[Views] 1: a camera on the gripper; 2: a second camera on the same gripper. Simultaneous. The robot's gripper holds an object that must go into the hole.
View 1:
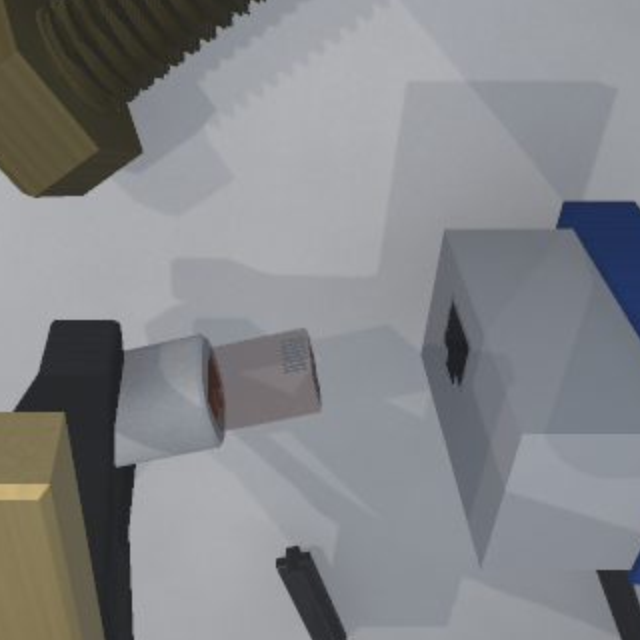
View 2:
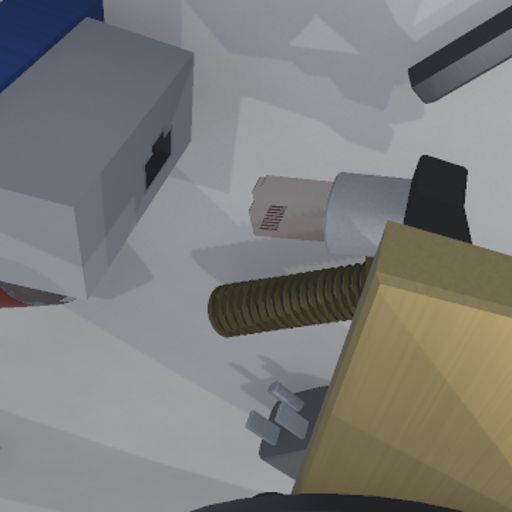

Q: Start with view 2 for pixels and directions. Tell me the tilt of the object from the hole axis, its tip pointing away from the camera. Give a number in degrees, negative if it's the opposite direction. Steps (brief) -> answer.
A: If it were straight, the object would be seen about 82° from end-on
It's seen about 72° from end-on
Its back end leans 82 - 72 = 10° closer to the camera, so its tip points farther from the camera
So: +10

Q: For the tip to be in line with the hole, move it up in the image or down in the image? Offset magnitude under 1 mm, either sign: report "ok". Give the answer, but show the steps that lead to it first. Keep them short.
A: Tip at (259, 204), hole at (158, 159)
Gap along the axis ≈ 21.5 mm
Pushed straight in, it lands at (147, 173)
Its miss has a component of 16.5 px down in the image
Scale that way ≈ 4.98 px/mm
Offset = 16.5 / 4.98 = 3.3 mm
So: Up

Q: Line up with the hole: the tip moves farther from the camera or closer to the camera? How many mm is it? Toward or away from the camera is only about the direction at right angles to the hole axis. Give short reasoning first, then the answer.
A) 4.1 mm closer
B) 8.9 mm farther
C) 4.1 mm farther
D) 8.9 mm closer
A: View 2: tip at (259, 204), hole at (158, 159)
View 1: tip at (313, 368), hole at (456, 343)
Let g be the gap along the axis, d the offset away from view 2's camera, and s the offset downward in view 2
s ≈ 3.3 mm
In view 2 it looks 19.5 mm out along the axis: 0.96 g + 0.27 d = 19.5
In view 1 it looks 3.6 mm across the axis (down is positive): -0.99 d - 0.15 s = 3.6
Solving: g = 21.5 mm, d = -4.1 mm
So: C
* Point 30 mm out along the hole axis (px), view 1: (254, 343)
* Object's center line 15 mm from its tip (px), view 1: (213, 389)
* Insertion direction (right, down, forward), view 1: [1.00, 0.00, 0.00]
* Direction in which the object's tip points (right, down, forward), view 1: [0.97, -0.19, -0.18]
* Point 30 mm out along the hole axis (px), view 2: (307, 202)
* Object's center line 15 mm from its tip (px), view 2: (333, 211)
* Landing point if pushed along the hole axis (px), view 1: (462, 368)

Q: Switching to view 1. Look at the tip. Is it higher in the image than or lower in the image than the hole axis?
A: Lower

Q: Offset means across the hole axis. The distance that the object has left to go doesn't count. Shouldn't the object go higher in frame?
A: Yes

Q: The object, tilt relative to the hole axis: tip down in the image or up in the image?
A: Up

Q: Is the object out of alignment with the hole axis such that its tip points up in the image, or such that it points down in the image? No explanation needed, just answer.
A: Up
